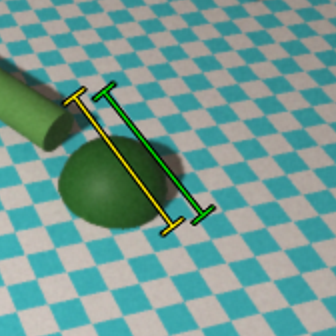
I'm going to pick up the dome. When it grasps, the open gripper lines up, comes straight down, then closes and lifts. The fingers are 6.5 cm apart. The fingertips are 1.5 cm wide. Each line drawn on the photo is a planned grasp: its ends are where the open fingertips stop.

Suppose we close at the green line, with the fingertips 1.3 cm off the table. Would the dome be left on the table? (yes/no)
yes
